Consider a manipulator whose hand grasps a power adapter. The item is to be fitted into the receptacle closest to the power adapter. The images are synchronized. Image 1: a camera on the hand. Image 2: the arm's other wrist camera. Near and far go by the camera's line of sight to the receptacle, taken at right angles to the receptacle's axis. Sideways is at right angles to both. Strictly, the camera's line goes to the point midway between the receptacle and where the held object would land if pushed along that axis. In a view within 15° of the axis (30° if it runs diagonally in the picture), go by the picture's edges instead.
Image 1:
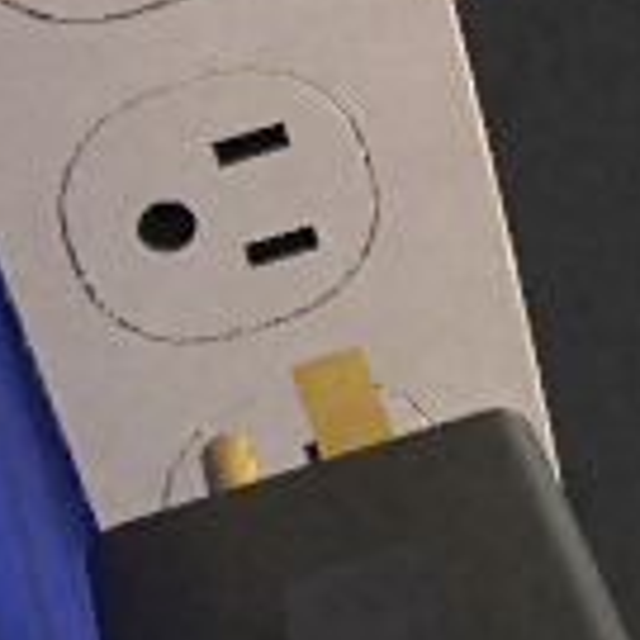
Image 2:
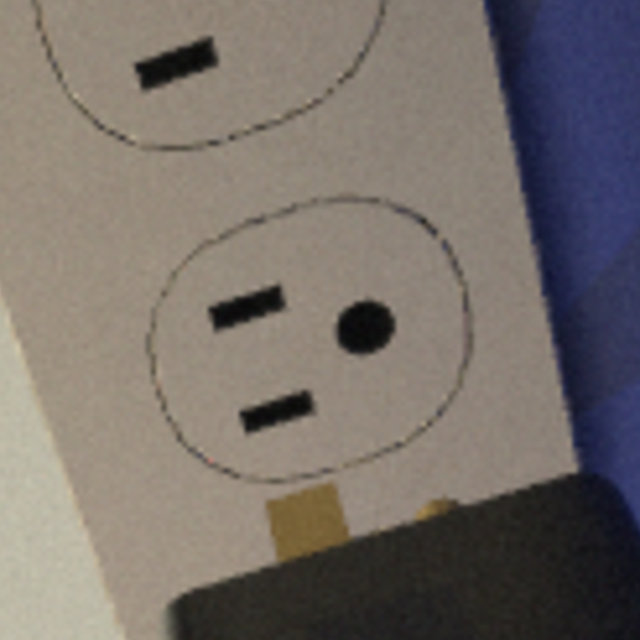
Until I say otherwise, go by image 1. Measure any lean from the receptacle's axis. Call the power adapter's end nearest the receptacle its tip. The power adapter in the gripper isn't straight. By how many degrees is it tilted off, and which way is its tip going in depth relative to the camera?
3.0°, tip toward the camera
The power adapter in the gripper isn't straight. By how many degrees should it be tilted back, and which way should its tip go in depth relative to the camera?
3.0°, tip away from the camera
